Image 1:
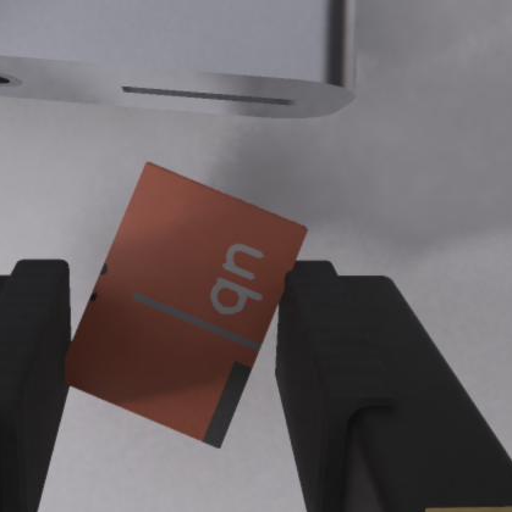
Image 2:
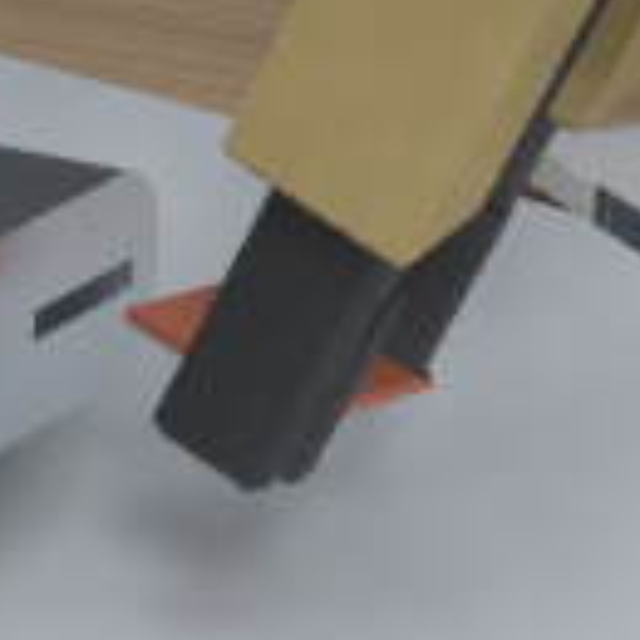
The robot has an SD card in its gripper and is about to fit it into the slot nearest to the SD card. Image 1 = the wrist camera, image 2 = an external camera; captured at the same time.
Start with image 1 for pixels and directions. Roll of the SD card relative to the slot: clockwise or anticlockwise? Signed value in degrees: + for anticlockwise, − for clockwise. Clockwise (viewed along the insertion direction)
0

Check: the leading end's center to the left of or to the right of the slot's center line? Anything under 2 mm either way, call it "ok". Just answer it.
right

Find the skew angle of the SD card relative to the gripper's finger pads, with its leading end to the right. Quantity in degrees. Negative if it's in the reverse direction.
22

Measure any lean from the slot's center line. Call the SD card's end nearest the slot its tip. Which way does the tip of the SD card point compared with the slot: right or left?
Right

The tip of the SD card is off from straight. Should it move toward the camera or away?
away

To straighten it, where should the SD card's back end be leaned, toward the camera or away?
It should be leaned toward the camera.

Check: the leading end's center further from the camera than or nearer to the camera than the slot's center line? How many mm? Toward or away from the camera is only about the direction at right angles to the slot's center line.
nearer, 2.0 mm

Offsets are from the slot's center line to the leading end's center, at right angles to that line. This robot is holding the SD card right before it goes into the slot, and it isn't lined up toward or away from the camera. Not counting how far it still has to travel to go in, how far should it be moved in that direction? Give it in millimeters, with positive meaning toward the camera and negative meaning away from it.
-2.0 mm
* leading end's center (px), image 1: [226, 194]
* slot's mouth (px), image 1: [211, 96]
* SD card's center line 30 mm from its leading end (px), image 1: [143, 397]
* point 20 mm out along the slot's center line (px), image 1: [201, 235]
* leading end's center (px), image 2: [192, 296]
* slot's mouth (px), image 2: [84, 298]
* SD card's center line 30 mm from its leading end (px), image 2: [357, 394]
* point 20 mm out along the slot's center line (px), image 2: [221, 327]
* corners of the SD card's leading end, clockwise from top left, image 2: [125, 306], [259, 272], [256, 286], [122, 321]
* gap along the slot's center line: 14.1 mm
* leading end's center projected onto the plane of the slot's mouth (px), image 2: [96, 276]
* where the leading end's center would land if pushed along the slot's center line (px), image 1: [233, 94]
